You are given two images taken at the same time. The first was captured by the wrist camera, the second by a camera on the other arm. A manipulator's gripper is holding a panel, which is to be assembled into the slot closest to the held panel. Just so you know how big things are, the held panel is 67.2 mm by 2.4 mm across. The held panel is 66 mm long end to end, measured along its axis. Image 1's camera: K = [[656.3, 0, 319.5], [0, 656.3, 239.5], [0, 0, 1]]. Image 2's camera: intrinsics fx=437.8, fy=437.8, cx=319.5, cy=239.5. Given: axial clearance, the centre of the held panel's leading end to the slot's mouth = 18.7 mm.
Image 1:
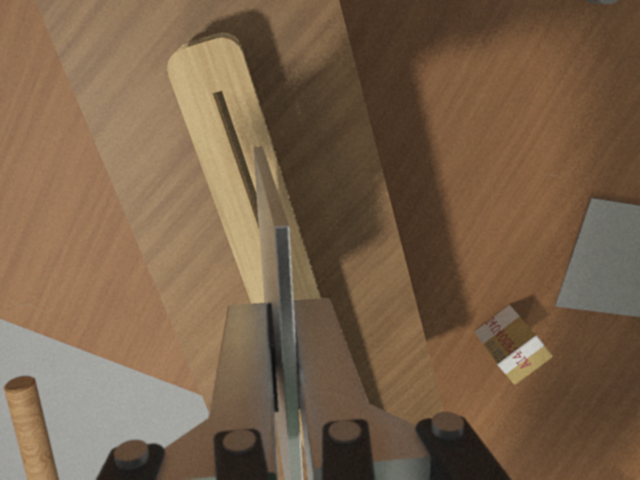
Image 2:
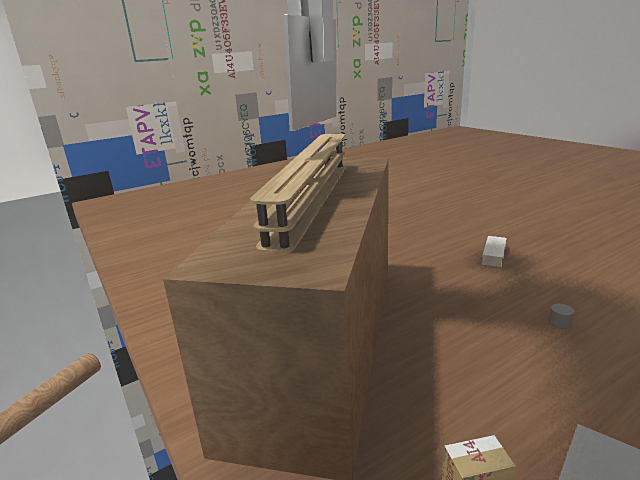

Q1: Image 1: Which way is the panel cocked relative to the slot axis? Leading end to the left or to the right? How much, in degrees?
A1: 2 degrees left

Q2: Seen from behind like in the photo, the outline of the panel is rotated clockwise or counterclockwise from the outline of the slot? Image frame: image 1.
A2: clockwise

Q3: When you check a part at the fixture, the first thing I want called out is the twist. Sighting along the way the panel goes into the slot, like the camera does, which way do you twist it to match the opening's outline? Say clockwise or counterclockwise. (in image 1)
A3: counterclockwise

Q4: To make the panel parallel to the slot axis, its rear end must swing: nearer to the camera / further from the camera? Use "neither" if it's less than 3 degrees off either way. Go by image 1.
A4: neither

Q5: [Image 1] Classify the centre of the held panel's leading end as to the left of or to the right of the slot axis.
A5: Right

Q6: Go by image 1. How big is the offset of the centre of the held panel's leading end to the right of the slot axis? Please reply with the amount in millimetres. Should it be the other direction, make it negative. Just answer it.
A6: 1.3

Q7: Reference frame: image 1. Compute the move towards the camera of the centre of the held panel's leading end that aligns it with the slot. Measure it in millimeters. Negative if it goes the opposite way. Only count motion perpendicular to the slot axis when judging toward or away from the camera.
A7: 12.7

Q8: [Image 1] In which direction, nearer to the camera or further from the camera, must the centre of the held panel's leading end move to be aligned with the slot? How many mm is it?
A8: 12.7 mm nearer

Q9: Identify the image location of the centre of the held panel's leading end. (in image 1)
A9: (266, 267)

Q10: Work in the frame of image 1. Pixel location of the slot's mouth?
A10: (255, 203)

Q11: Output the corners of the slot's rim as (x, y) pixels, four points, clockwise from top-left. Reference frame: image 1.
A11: (212, 93), (222, 90), (292, 299), (283, 302)

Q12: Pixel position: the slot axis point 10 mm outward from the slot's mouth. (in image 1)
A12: (255, 214)

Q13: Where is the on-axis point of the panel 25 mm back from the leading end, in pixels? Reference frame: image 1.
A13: (273, 305)

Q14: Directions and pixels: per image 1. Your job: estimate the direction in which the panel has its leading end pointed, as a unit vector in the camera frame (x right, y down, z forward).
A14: [-0.15, -0.33, 0.93]

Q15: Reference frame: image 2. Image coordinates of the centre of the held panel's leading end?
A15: (315, 123)

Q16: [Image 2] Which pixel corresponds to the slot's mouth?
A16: (322, 146)

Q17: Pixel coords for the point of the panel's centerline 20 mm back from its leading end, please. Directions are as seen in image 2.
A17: (314, 93)

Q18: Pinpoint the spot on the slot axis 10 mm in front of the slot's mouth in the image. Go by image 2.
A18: (321, 132)

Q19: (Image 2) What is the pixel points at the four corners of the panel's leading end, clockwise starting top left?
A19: (289, 131), (333, 116), (336, 116), (293, 131)

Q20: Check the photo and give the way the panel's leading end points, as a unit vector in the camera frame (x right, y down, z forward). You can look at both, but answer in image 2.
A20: [0.02, 0.91, 0.40]

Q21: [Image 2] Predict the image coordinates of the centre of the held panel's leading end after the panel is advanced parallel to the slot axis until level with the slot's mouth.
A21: (316, 149)

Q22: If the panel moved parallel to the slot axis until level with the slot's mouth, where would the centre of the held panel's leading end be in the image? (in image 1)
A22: (263, 243)

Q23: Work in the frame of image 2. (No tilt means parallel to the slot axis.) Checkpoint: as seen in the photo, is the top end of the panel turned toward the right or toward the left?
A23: right

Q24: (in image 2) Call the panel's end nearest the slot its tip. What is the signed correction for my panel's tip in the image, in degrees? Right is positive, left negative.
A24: 2°
